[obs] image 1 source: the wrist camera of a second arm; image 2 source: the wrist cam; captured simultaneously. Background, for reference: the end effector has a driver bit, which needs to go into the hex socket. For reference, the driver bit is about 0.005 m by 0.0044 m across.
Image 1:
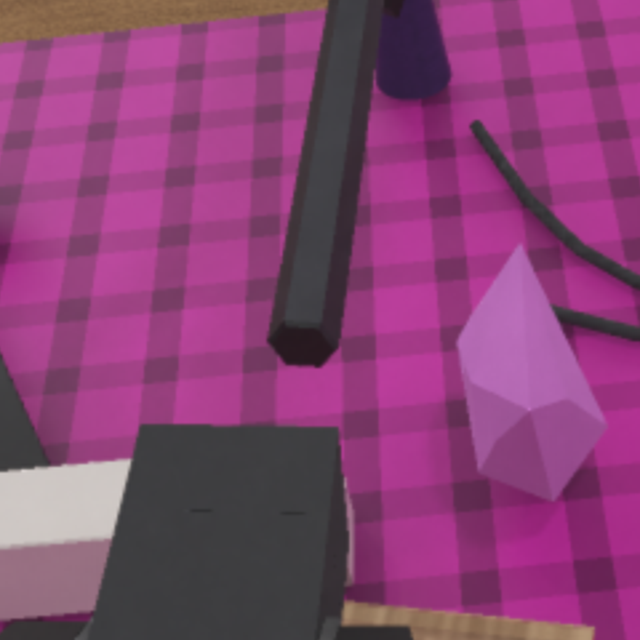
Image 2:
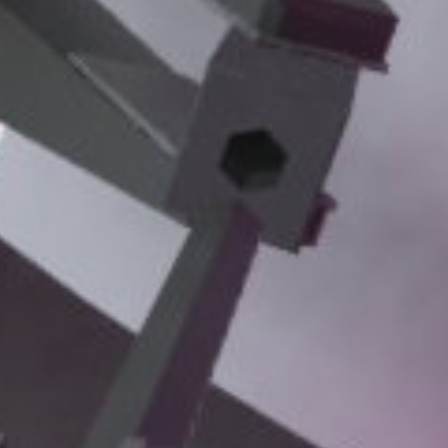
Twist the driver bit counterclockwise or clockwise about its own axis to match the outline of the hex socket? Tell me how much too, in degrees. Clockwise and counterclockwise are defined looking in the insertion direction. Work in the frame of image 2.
clockwise, 4°

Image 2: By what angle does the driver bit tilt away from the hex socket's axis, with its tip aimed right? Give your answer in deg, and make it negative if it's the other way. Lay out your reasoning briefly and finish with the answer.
Tip at [229, 230]
30 mm back along its center line: [163, 384]
If it were straight, that would be at [169, 380]
The difference has a component of 5.6 px left
At about 18.84 px/mm, that's 5.6 / 18.84 = 0.3 mm
Its rear end leans asin(0.3 / 30) = 1° that way, so its tip points right
Final answer: 1

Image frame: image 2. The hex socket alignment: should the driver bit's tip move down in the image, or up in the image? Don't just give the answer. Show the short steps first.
Tip at [229, 230], hex socket at [253, 160]
Gap along the axis ≈ 12.4 mm
Pushed straight in, it lands at [246, 186]
Its miss has a component of 25.4 px down in the image
Scale that way ≈ 13.0 px/mm
Offset = 25.4 / 13.0 = 2.0 mm
Final answer: up

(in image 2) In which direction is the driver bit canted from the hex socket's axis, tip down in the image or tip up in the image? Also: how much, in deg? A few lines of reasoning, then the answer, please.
Tip at [229, 230]
30 mm back along its center line: [163, 384]
If it were straight, that would be at [169, 380]
The difference has a component of 3.5 px down in the image
At about 17.72 px/mm, that's 3.5 / 17.72 = 0.2 mm
Its rear end leans asin(0.2 / 30) = 0° that way
Final answer: 0°
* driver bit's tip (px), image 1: [302, 347]
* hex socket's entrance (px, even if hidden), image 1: [250, 481]
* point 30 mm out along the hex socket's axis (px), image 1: [298, 189]
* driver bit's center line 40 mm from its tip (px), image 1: [351, 34]
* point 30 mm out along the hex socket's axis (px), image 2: [205, 277]
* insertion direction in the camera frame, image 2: [-0.04, -0.24, 0.97]
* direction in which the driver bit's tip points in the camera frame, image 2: [-0.03, -0.25, 0.97]
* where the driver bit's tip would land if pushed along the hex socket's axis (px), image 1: [283, 483]

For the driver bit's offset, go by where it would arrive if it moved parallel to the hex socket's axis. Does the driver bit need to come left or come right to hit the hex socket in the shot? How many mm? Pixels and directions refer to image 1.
Left, 2.0 mm

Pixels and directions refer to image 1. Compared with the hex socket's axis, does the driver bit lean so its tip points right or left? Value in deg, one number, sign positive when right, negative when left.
0

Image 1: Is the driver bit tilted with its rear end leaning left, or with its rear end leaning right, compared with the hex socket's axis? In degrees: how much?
0°
